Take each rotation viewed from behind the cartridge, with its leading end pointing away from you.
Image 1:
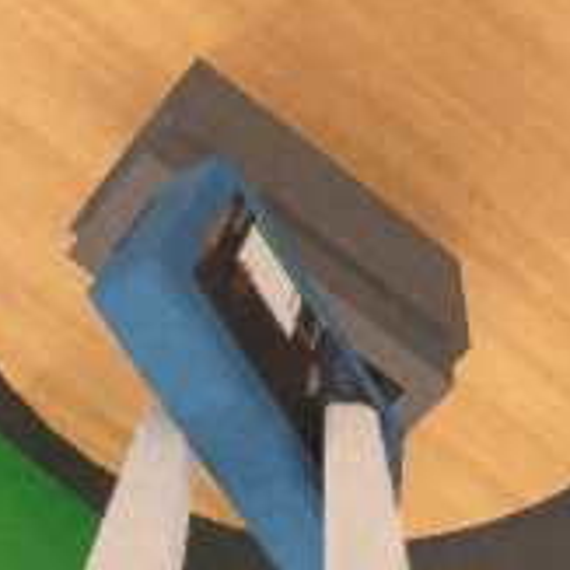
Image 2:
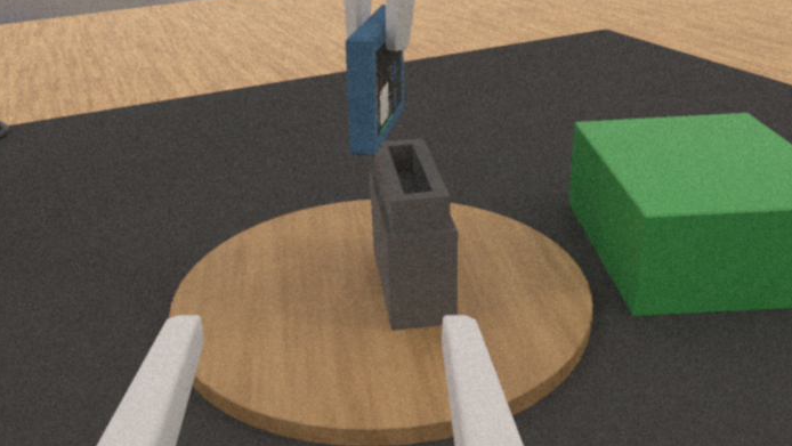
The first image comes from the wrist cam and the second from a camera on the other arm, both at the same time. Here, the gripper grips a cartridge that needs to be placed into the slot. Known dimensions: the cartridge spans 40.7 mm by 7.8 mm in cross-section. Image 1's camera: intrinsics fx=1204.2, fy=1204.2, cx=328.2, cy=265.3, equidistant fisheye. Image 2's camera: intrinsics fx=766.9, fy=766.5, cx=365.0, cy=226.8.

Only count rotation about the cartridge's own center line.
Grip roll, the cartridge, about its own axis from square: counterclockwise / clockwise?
Counterclockwise

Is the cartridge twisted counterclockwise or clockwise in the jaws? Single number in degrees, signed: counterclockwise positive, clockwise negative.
31
